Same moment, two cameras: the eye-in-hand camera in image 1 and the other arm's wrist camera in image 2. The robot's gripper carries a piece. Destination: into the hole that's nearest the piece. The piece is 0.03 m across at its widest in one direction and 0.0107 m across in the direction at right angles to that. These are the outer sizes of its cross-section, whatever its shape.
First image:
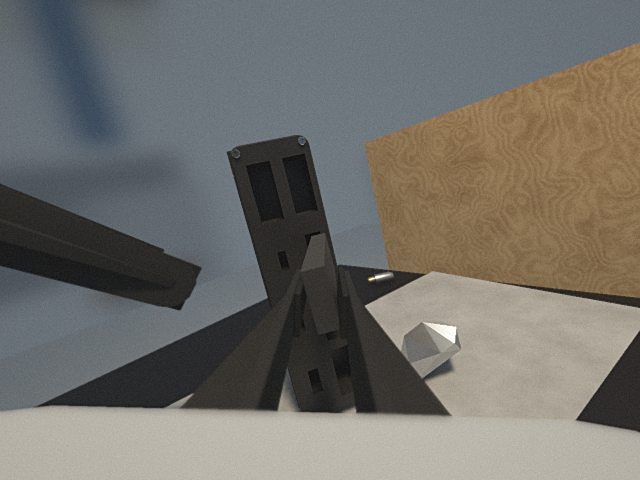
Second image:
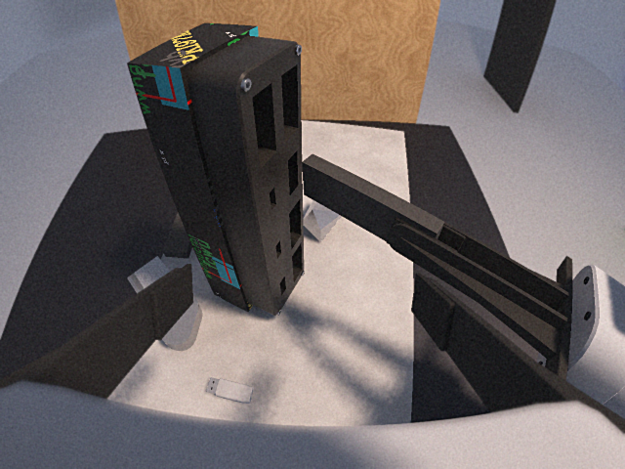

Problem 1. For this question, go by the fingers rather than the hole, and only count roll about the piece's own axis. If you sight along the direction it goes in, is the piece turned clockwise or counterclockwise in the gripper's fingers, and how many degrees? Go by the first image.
Counterclockwise, 17.1 degrees

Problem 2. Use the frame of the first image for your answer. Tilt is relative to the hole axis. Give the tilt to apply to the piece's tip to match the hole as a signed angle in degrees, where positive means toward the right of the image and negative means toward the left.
-12.0°

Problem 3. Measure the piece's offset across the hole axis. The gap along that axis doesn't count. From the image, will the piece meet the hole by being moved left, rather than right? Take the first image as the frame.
Yes

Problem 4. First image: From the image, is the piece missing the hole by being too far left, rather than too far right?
No

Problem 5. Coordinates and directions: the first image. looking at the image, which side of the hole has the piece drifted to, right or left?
right

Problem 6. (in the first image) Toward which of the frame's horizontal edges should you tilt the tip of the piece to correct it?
Toward the bottom edge

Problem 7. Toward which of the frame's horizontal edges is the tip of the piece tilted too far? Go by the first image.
Toward the top edge
